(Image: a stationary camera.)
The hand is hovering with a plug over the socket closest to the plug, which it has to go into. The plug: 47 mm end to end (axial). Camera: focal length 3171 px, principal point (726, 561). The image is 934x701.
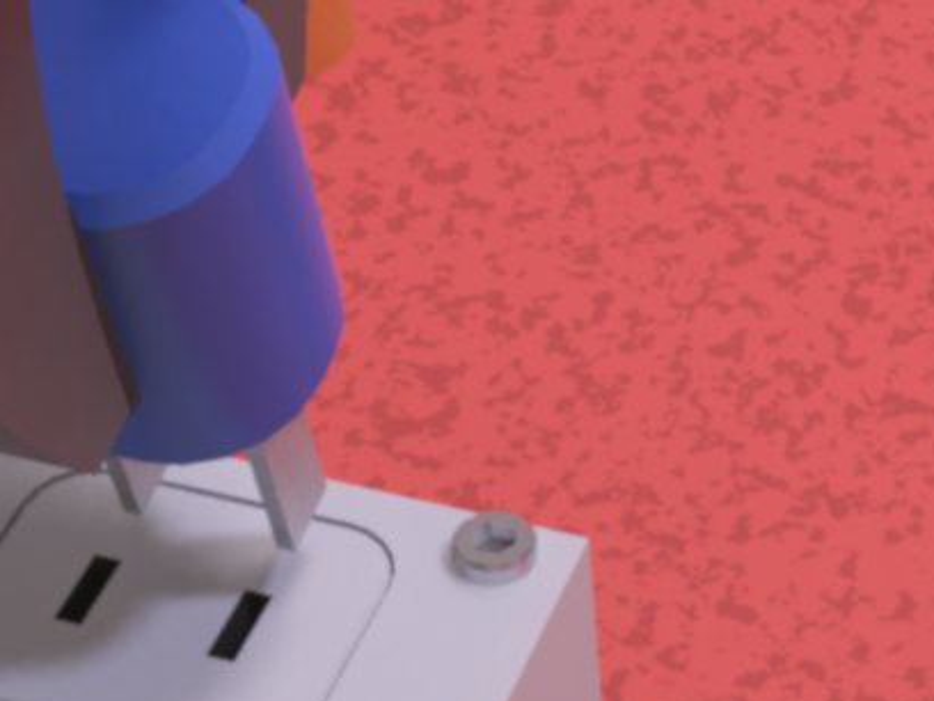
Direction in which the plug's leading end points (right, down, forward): [0.07, 0.56, 0.82]
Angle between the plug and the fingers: 0°

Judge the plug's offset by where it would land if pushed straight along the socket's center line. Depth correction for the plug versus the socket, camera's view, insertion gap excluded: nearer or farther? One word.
nearer

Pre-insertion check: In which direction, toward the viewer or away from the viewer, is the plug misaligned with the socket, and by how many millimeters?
Away from the viewer, 4.6 mm
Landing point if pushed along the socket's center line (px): (235, 549)
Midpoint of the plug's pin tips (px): (226, 501)
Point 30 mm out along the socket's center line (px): (98, 310)
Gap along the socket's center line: 5.2 mm
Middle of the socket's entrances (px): (163, 607)

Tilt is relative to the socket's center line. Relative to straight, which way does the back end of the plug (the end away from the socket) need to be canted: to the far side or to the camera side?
Far side
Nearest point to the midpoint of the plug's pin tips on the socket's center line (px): (152, 559)
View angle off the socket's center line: 44°
